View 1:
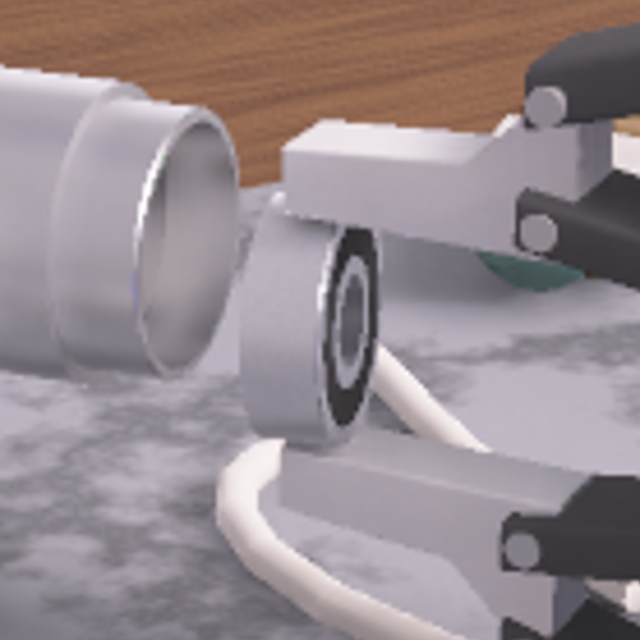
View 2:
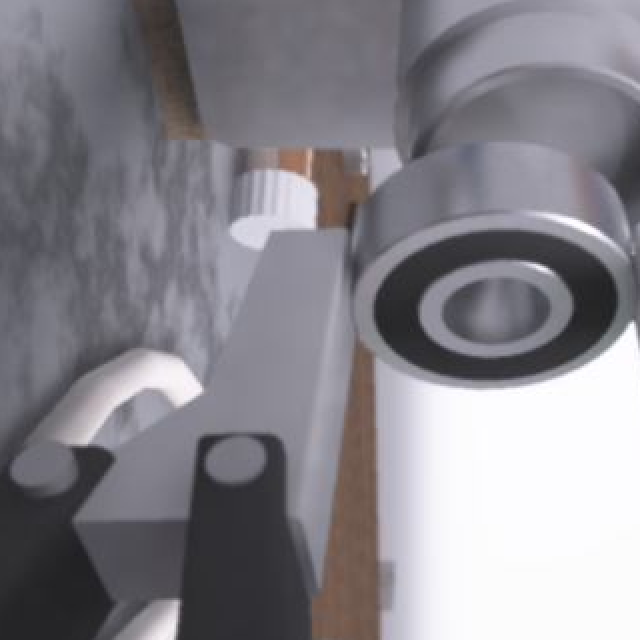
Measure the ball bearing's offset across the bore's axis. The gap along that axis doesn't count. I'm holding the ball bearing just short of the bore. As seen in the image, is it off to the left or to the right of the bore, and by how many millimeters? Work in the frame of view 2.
To the left, 7.0 mm
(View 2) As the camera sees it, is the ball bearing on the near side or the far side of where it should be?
the near side
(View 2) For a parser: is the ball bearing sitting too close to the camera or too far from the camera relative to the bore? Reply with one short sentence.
It is too close to the camera.
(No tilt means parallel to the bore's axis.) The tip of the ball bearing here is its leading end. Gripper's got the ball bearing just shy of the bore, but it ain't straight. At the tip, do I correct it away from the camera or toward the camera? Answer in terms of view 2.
Away
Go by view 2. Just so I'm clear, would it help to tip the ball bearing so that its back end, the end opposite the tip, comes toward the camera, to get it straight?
Yes
